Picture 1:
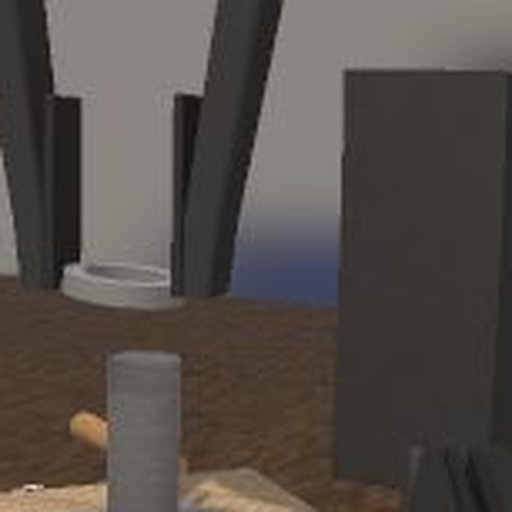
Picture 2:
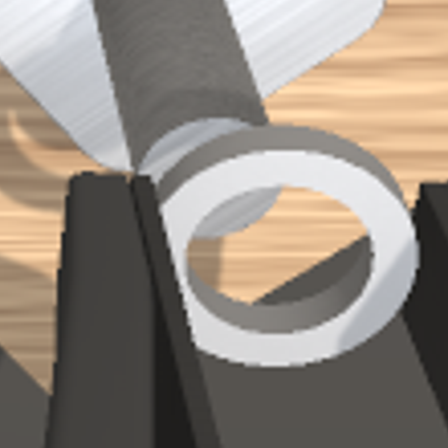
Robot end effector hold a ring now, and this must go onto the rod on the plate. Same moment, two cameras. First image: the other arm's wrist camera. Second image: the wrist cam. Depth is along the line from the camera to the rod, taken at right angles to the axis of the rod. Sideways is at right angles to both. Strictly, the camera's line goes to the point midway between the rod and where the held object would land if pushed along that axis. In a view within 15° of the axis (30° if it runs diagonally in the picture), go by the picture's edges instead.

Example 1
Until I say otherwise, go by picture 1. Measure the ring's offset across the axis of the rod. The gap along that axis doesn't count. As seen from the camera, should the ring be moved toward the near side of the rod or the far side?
far
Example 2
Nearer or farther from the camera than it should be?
nearer
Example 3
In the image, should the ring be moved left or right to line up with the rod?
Right
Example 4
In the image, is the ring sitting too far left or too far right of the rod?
Left
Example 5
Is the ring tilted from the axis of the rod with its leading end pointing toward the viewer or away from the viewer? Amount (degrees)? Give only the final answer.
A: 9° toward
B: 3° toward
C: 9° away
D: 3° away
D
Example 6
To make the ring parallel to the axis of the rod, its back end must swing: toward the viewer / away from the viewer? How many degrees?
Away, 3°
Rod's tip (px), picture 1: [144, 358]
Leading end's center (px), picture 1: [124, 295]
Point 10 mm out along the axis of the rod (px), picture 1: [144, 312]
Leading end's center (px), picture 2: [273, 233]
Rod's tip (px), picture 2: [210, 179]
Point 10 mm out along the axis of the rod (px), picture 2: [228, 236]
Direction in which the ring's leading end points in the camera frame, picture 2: [0.11, -0.49, 0.86]
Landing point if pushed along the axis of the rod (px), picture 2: [246, 154]
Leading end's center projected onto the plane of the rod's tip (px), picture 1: [123, 360]
